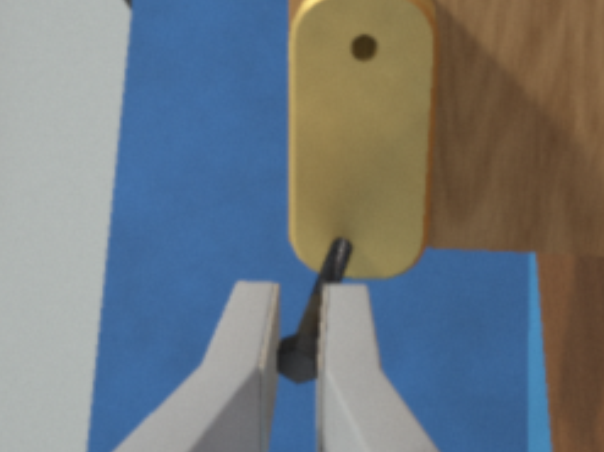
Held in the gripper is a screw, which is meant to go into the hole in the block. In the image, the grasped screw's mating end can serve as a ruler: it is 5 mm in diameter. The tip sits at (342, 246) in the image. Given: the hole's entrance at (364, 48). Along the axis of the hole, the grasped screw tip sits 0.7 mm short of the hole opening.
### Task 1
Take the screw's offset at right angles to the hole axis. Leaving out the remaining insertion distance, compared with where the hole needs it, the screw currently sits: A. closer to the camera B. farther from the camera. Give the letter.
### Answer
B

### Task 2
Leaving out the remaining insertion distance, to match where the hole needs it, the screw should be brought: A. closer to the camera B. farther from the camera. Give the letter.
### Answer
A

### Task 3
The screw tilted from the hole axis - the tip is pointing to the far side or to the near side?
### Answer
near side

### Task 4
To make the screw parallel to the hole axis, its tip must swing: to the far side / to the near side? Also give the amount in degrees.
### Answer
11 deg to the far side

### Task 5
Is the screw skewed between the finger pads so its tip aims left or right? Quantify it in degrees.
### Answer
11 deg right

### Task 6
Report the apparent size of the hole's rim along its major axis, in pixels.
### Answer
28

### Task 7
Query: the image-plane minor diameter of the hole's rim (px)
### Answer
27

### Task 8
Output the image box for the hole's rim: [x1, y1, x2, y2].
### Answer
[350, 34, 378, 61]

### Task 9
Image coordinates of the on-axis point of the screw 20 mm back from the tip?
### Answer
(320, 304)

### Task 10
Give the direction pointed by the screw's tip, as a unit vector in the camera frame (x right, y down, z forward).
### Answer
[0.24, -0.51, 0.82]

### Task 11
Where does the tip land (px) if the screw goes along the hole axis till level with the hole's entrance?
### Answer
(342, 245)

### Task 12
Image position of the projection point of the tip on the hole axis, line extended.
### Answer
(364, 48)
